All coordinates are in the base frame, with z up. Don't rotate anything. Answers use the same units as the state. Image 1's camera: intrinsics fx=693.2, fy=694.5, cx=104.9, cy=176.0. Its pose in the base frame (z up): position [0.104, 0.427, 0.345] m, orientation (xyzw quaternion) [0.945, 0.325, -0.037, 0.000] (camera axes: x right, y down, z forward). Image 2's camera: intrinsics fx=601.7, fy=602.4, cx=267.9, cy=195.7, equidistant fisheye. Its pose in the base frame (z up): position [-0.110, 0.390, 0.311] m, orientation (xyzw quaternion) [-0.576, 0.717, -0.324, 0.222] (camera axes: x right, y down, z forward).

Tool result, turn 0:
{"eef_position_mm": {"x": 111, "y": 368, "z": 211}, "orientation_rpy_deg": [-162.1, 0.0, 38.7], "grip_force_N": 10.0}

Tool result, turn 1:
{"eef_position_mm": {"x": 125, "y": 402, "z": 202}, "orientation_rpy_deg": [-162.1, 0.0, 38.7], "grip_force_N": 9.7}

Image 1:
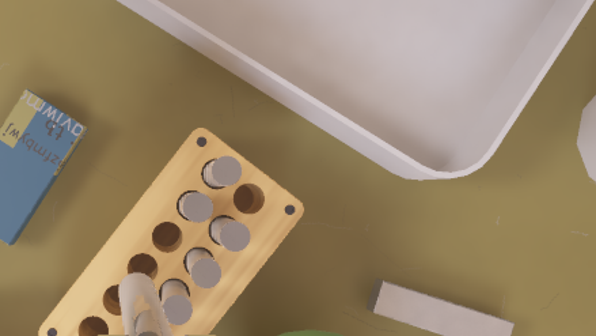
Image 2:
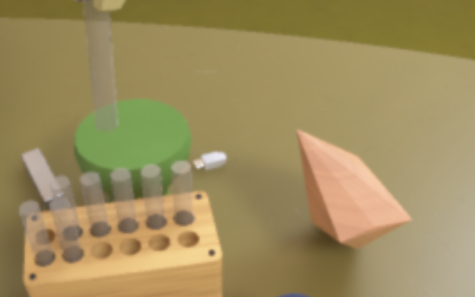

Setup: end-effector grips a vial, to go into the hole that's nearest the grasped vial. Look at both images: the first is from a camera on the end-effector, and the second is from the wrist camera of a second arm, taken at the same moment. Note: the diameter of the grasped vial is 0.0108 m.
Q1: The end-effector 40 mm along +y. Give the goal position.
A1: {"x": 125, "y": 442, "z": 202}

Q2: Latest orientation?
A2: [-162.1, 0.0, 38.7]
